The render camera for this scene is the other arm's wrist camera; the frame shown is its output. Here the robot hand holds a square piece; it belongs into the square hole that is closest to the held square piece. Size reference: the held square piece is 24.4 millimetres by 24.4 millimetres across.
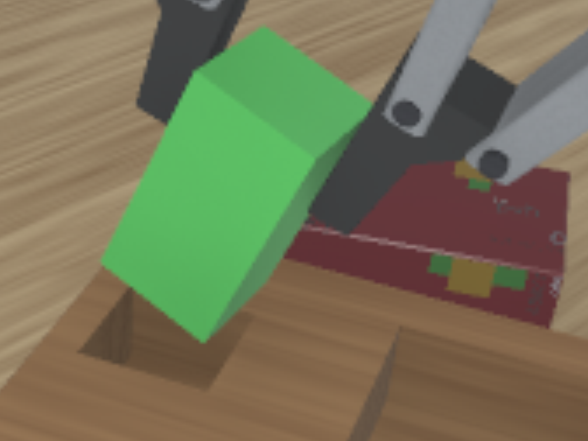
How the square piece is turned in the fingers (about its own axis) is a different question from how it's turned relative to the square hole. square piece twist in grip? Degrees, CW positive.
+9°

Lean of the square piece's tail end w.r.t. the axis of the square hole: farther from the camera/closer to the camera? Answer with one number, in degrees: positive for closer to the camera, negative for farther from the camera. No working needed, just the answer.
8

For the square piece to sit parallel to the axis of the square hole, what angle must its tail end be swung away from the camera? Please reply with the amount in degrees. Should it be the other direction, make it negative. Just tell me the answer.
8

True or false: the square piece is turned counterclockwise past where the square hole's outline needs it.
False

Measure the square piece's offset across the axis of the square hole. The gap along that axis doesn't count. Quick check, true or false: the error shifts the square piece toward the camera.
False

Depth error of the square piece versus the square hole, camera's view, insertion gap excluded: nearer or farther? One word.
farther

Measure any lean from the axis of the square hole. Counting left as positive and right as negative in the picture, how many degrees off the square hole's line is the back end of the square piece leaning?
-19°

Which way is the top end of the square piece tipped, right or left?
It's tipped right.
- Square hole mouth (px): [168, 333]
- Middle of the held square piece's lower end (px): [184, 273]
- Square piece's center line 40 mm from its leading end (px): [274, 114]
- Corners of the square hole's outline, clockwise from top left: [134, 280], [255, 314], [207, 391], [77, 352]
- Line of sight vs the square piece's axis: 50°
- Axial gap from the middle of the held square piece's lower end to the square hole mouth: 9.8 mm
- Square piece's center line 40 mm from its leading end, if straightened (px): [197, 81]
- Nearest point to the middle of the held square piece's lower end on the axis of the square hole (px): [171, 290]
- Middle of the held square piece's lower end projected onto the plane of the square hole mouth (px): [182, 315]
